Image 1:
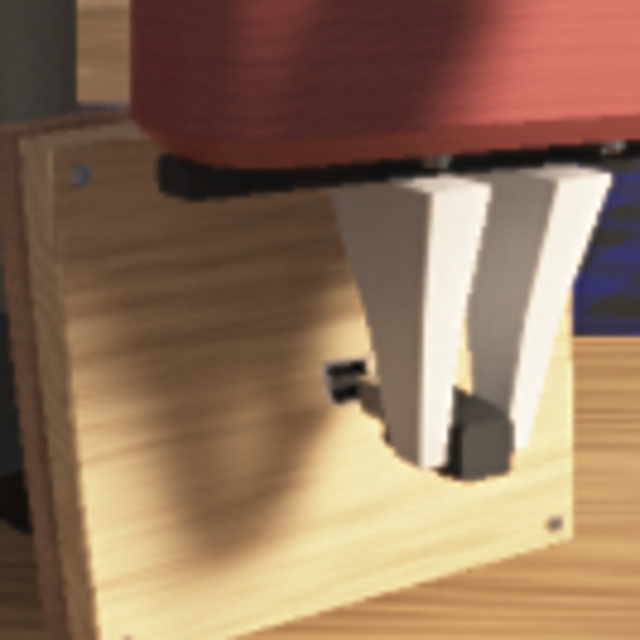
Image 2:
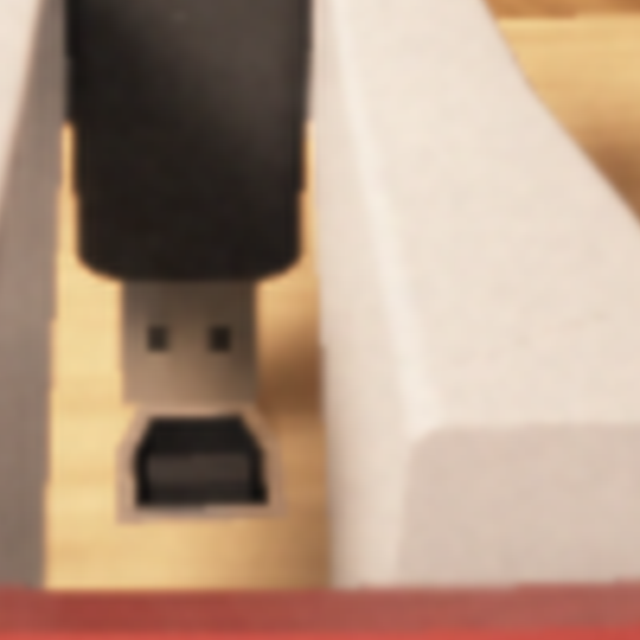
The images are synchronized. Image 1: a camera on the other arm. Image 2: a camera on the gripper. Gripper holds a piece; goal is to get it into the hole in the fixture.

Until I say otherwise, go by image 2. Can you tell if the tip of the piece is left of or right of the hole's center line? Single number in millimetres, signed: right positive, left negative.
-1
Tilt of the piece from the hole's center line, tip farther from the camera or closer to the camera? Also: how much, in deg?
2 degrees closer
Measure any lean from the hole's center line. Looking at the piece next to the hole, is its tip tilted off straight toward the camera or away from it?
Its tip is tilted off toward the camera.
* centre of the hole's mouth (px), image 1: [348, 382]
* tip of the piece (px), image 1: [375, 391]
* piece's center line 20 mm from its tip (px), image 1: [432, 421]
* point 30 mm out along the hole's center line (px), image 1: [432, 420]
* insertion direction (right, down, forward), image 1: [-0.63, -0.31, 0.71]
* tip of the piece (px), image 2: [189, 364]
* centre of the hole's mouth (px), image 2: [198, 460]
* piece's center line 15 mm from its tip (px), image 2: [188, 172]
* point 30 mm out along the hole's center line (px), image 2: [200, 96]
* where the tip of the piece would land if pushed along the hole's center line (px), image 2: [189, 463]
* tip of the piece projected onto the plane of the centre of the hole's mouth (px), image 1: [350, 380]
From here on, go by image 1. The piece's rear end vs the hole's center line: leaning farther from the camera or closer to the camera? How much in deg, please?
1 degree farther
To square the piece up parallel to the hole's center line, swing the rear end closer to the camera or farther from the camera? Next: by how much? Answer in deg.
1 degree closer
